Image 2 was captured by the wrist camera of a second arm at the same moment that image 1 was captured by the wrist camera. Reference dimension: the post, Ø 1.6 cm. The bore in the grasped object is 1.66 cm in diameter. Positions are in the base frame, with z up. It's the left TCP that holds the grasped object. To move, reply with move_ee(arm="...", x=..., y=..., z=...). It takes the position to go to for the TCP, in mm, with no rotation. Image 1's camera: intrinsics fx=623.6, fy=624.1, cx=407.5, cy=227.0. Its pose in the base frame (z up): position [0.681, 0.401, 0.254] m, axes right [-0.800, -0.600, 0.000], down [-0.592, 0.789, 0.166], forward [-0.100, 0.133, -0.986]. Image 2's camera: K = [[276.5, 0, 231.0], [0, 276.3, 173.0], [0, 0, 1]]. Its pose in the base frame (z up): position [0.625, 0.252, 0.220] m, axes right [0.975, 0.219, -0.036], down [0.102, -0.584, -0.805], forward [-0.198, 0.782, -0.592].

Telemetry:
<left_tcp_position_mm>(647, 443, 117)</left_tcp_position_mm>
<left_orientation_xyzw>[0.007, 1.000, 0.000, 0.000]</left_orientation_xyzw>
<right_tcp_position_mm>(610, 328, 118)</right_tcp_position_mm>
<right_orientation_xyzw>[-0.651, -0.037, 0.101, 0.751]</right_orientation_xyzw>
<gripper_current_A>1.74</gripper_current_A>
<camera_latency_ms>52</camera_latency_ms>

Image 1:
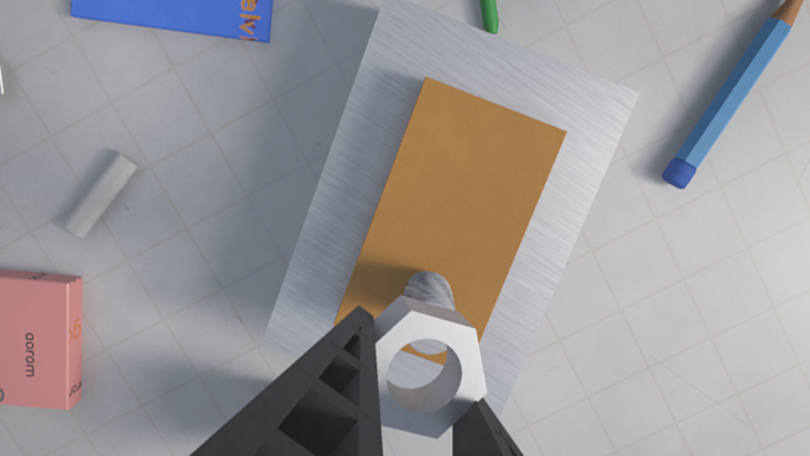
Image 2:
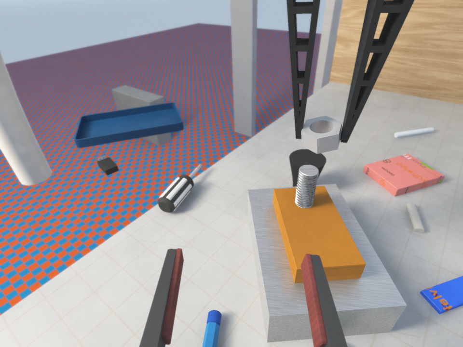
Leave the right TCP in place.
move_ee(arm="right", x=610, y=328, z=118)
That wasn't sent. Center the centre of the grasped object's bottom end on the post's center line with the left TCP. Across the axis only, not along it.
move_ee(arm="left", x=641, y=442, z=117)
